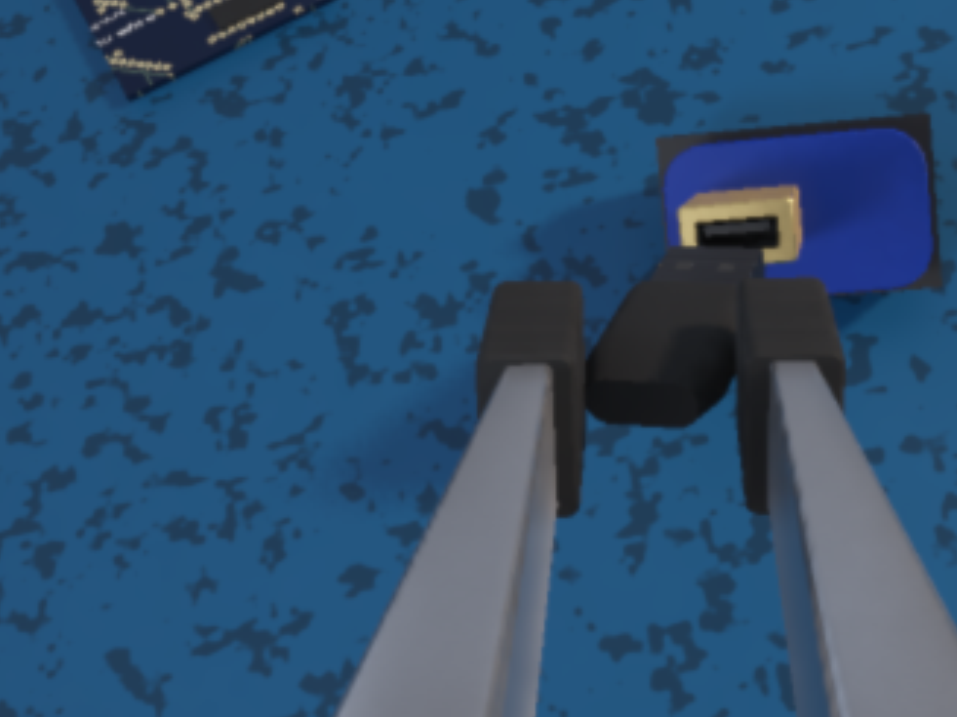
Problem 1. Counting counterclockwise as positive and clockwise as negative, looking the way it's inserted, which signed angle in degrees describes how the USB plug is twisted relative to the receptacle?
-4°
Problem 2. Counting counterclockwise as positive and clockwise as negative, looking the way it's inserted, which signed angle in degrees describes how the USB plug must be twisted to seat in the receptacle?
4°
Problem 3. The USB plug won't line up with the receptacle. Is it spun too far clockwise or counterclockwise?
It's spun 4° too far clockwise.
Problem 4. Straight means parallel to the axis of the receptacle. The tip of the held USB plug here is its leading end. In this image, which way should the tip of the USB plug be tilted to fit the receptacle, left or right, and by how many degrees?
Left, 10 degrees
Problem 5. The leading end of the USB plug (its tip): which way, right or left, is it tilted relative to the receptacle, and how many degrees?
Right, 10°
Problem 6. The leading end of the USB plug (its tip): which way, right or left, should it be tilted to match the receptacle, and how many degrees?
Left, 10°
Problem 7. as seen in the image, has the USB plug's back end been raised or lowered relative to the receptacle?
it's been lowered.
